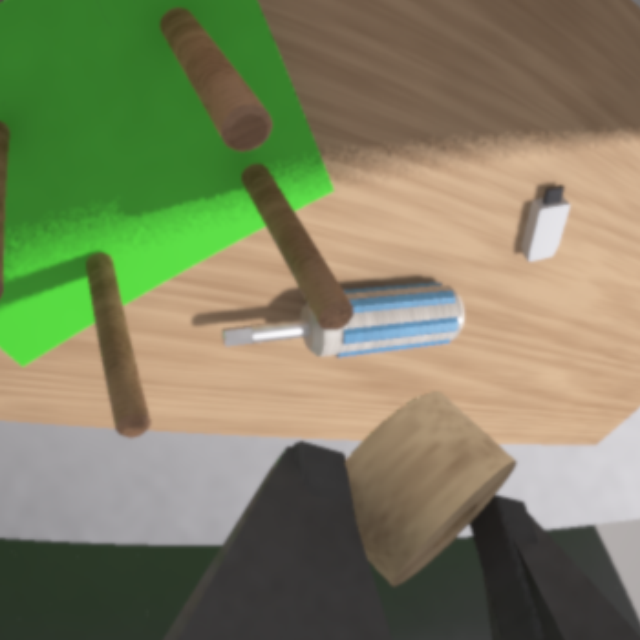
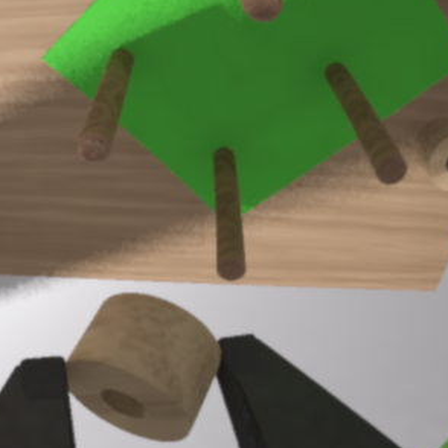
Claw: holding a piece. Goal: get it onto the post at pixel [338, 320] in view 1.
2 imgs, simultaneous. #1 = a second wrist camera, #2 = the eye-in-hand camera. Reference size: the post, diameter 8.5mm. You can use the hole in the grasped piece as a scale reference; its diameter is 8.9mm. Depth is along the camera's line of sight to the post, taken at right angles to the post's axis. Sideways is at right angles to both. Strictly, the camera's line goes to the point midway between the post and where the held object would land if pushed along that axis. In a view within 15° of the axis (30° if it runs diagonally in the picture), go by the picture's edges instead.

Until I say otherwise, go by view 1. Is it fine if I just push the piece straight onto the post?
No. Swing the piece's back end 16 degrees left and 10 degrees closer to the camera, pivoting on its leading end. Move the piece 4.2 mm right and 22.3 mm farther from the camera. Then guide it straight on.
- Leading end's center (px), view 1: (384, 454)
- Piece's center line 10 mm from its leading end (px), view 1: (432, 500)
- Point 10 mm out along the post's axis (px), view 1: (357, 352)
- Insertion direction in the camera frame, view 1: [-0.36, -0.73, 0.58]
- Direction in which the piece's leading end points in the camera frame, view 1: [-0.64, -0.63, 0.43]
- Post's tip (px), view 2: (93, 150)
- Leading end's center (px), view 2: (159, 337)
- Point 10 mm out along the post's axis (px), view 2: (85, 173)
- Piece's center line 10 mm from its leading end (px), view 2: (136, 380)
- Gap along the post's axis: 44.4 mm
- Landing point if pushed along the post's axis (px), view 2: (172, 196)
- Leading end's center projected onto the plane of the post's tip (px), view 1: (284, 266)

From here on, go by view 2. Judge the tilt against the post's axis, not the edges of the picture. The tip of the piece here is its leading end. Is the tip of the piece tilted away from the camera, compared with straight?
No

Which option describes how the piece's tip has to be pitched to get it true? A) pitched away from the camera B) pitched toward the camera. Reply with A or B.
A
